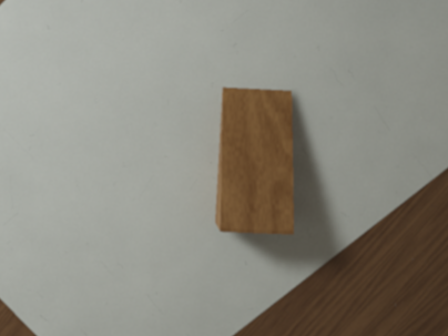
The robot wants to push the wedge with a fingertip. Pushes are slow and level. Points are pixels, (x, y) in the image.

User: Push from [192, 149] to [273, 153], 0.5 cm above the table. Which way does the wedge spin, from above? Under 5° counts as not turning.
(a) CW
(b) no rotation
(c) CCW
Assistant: a
